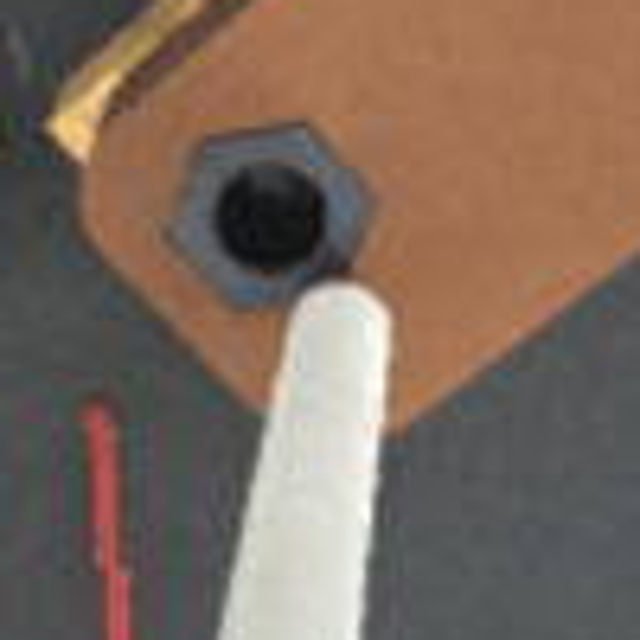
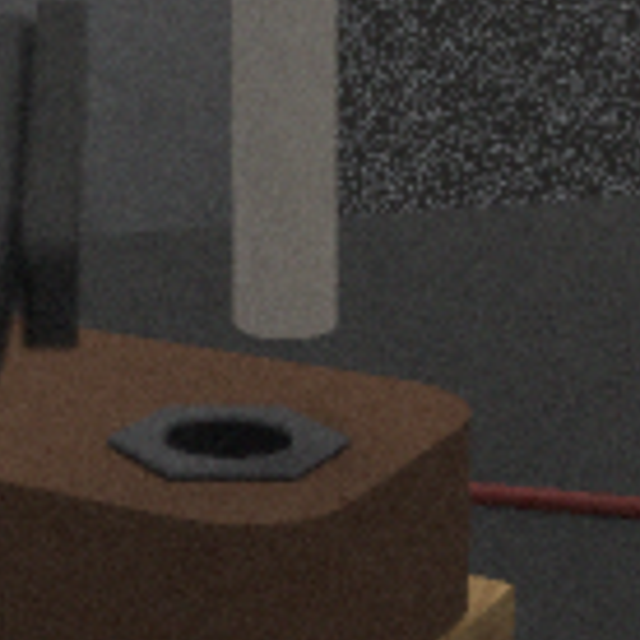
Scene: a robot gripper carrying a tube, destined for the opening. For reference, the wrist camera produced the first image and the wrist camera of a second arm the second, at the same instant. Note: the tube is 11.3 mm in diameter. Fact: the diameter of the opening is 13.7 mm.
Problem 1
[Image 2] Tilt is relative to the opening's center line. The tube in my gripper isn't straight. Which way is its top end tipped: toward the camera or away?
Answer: Toward the camera.

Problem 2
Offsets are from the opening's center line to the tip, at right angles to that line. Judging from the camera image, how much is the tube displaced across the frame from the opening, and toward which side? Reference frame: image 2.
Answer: 6.1 mm toward the right

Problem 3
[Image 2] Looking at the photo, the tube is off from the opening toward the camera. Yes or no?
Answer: No

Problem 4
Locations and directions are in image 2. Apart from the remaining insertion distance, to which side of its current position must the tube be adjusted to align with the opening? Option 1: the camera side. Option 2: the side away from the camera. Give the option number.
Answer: 1

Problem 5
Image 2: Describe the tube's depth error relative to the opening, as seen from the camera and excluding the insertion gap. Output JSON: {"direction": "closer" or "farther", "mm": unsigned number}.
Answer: {"direction": "farther", "mm": 11.2}
